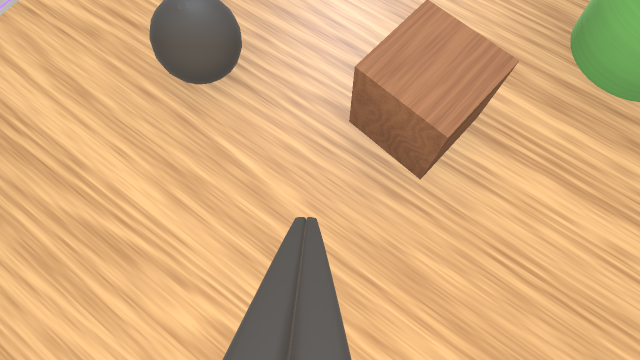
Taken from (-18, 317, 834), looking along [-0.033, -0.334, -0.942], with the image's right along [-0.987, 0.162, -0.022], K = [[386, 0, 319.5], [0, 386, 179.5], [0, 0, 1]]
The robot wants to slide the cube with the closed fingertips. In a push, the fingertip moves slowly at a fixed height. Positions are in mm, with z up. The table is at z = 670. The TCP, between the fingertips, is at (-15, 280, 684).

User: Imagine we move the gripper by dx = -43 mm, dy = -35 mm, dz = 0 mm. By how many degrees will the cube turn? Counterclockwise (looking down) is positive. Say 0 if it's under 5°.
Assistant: 0
